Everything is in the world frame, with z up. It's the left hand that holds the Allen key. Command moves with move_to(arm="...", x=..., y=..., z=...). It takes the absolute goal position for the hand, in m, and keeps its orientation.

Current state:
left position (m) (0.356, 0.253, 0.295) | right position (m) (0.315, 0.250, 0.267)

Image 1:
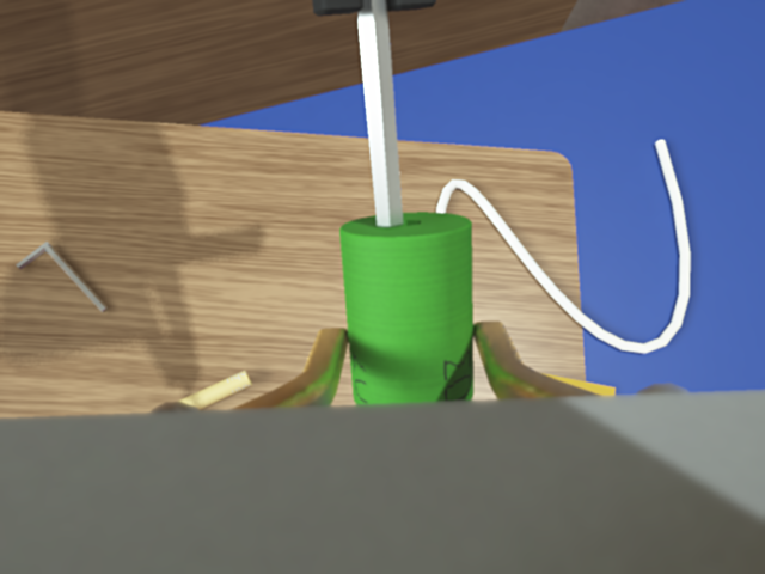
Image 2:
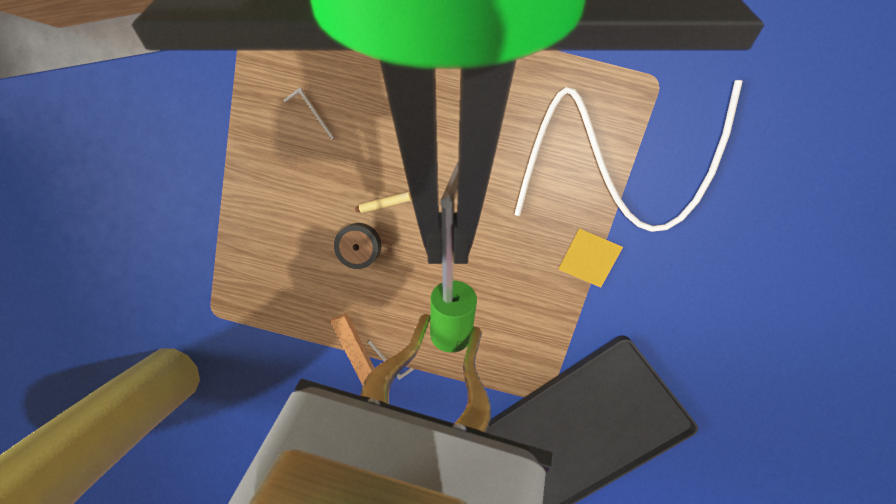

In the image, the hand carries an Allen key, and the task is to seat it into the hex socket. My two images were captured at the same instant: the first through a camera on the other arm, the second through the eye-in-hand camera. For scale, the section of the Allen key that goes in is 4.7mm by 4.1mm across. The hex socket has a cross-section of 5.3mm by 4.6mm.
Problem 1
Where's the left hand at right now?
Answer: (0.356, 0.253, 0.295)

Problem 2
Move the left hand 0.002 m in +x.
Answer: move_to(arm="left", x=0.358, y=0.253, z=0.295)
